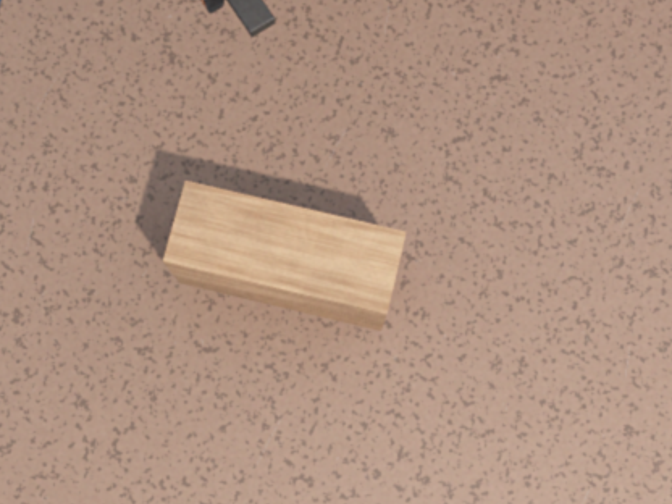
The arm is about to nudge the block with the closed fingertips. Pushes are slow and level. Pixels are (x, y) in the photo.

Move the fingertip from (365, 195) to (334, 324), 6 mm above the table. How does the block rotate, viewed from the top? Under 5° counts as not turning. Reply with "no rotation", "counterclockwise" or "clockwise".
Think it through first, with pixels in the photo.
In the photo, it goes mostly down.
The center of mass is at (287, 258). Projected to the push's height, it's at (288, 267).
The push's line passes right of the center of mass.
Pushing down, right of the center of mass, turns it clockwise.
Answer: clockwise
